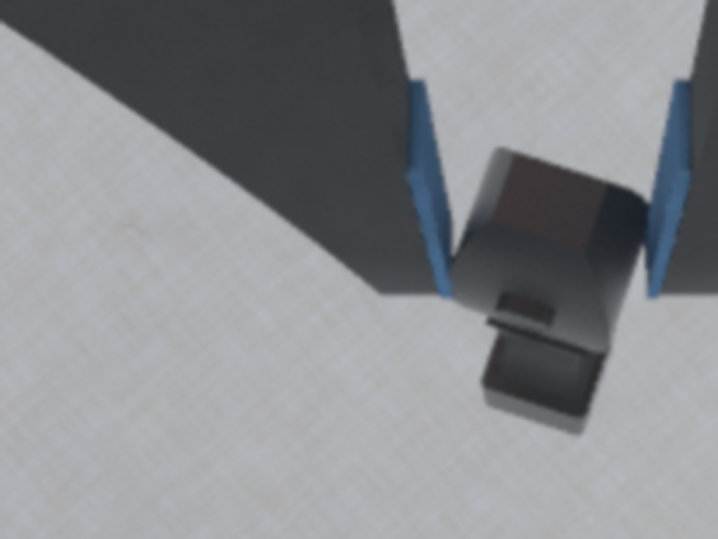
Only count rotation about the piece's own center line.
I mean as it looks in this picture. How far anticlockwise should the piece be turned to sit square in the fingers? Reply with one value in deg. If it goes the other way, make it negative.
19
